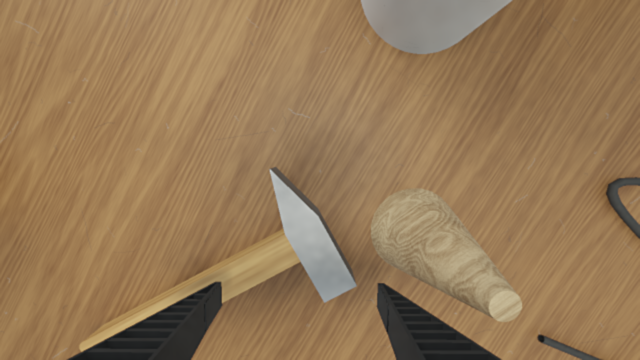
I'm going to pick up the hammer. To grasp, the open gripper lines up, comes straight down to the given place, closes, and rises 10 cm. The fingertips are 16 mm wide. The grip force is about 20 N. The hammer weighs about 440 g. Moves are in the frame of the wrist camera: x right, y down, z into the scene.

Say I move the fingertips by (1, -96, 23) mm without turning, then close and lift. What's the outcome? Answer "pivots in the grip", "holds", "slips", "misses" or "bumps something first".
misses

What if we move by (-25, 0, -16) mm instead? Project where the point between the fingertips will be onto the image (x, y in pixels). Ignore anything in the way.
(254, 306)

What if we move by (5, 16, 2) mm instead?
(307, 318)

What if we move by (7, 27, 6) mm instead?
(311, 330)

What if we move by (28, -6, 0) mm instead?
(343, 284)
